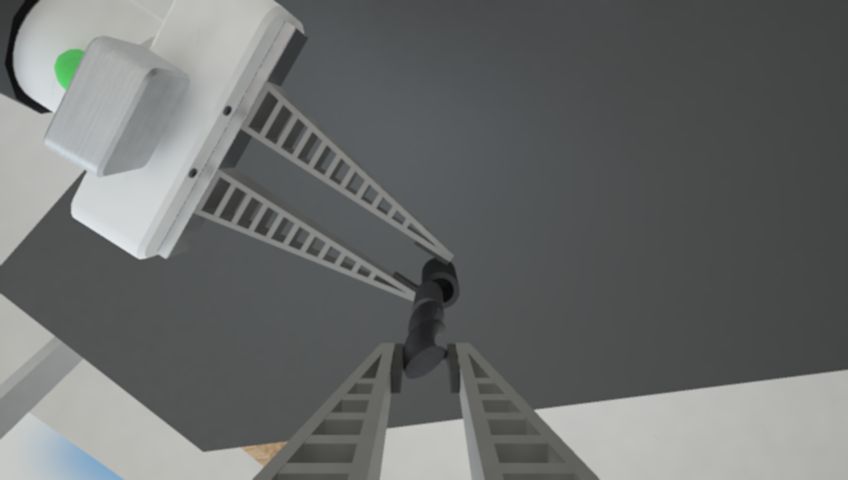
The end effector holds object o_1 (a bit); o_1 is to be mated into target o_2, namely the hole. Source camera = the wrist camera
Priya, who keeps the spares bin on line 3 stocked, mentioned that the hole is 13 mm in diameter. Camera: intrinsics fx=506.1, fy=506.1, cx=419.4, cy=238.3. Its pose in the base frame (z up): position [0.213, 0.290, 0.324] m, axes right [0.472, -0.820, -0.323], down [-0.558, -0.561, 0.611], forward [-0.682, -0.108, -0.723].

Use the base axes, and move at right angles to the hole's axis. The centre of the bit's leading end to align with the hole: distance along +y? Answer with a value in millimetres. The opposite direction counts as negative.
-5.0
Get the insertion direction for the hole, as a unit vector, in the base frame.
[-0.55, 0.00, -0.83]
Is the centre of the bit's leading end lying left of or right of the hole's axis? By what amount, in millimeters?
left, 5.6 mm
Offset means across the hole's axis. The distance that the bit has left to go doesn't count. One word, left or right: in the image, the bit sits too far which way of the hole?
left
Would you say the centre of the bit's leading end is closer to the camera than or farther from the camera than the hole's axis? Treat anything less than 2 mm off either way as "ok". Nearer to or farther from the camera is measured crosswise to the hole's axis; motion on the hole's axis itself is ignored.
ok
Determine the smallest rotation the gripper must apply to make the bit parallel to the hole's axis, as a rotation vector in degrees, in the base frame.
[5, -6, -3]
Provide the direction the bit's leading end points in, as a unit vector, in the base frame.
[-0.63, -0.10, -0.77]
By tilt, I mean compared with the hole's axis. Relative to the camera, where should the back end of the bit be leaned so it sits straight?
Away from the camera
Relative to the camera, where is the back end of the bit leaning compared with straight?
Toward the camera
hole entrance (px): x=440, y=290
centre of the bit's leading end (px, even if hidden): x=428, y=293
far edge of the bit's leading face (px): x=429, y=304
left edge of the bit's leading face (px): x=418, y=294
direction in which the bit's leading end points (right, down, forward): [0.03, -0.06, 1.00]
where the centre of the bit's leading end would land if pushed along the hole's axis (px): x=428, y=289
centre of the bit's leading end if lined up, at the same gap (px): x=441, y=295
